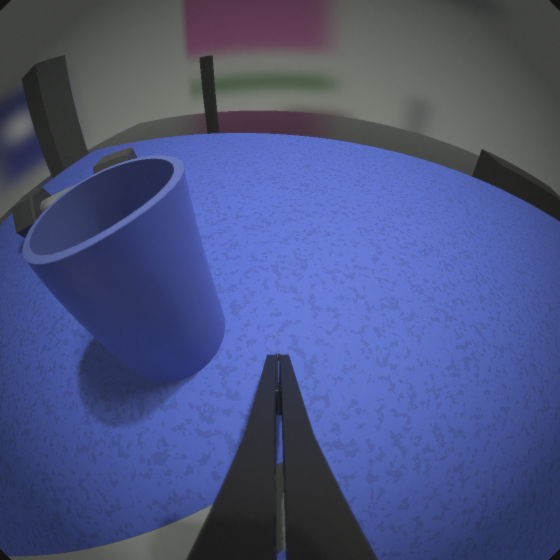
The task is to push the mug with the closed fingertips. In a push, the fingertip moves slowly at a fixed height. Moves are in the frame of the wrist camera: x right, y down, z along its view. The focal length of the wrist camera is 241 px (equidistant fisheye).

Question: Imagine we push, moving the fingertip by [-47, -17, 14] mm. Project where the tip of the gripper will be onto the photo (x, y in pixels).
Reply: [189, 321]

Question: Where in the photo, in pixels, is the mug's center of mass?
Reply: [144, 276]

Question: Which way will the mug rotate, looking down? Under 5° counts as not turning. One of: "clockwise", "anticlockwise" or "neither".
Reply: neither

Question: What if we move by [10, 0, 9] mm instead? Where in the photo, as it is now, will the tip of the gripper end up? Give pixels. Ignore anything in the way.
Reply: [298, 358]

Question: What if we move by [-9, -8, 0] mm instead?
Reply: [258, 347]
